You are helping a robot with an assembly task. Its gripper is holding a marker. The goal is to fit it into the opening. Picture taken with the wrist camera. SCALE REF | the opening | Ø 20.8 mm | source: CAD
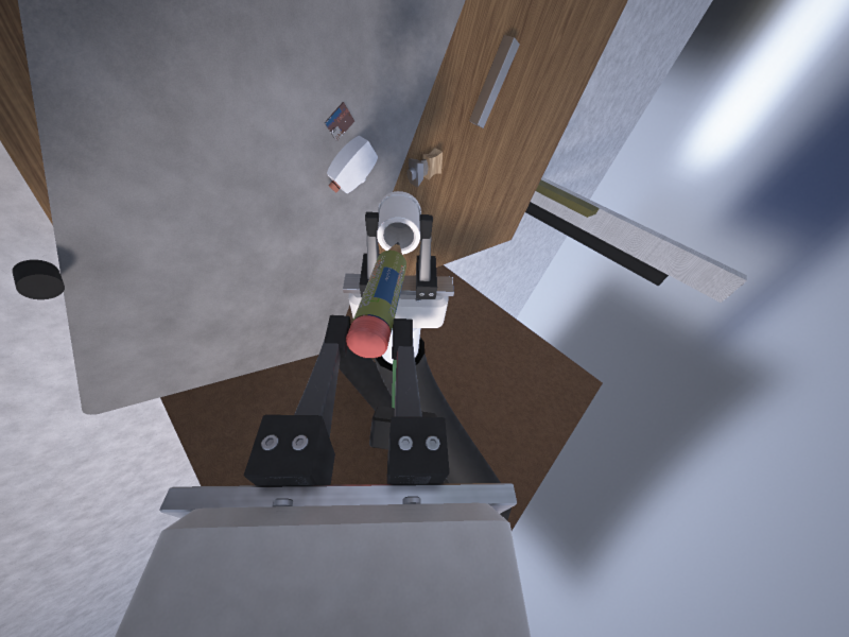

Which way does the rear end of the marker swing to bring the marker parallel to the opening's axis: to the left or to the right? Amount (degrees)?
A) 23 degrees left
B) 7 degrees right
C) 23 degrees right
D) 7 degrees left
B
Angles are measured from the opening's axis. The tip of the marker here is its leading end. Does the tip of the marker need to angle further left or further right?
Further left
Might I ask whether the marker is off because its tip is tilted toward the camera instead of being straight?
No
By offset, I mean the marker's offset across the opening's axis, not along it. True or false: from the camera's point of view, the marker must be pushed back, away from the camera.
False
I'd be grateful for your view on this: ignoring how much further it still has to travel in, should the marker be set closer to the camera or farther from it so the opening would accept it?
closer
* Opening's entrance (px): (398, 237)
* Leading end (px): (398, 243)
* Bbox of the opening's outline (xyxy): [383, 223, 414, 249]
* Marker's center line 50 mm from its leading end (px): (385, 283)
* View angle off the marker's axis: 27 degrees
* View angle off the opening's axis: 33 degrees
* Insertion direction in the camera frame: [-0.04, -0.75, 0.66]
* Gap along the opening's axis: 0.3 mm
